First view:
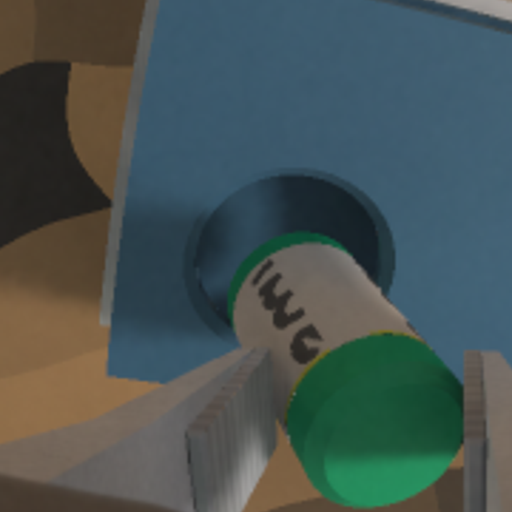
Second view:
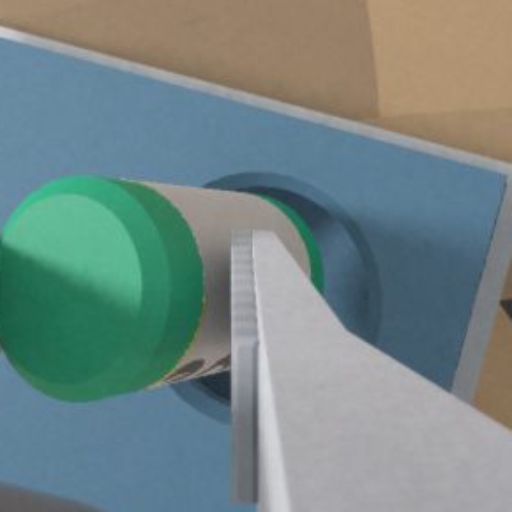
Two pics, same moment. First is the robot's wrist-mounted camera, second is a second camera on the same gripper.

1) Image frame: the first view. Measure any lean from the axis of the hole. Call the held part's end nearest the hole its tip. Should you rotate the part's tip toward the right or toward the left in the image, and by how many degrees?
Toward the right, 12°
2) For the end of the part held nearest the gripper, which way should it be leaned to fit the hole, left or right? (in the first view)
left
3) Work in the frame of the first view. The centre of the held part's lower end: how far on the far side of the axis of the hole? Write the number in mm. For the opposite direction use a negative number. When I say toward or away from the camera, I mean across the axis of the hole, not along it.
3.0
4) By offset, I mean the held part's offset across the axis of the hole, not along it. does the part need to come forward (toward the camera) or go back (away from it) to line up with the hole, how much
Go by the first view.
forward, 3.0 mm
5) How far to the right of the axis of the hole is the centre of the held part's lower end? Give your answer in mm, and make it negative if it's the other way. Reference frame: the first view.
-0.5
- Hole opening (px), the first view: (290, 268)
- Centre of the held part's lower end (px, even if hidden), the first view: (291, 290)
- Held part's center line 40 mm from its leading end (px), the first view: (383, 429)
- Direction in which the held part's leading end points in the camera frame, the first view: [-0.46, -0.39, 0.80]
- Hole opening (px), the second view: (255, 297)
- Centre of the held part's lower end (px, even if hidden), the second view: (253, 276)
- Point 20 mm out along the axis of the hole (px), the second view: (216, 305)
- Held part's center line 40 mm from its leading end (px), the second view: (86, 286)
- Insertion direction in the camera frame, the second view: [0.27, 0.16, 0.95]
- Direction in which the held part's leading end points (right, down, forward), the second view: [0.46, 0.14, 0.87]
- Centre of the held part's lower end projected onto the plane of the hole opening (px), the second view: (257, 276)
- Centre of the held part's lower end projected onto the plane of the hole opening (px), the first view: (290, 284)
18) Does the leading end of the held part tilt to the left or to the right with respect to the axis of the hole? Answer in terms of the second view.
Right
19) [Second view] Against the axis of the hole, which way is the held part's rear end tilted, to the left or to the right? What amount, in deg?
Left, 12 degrees
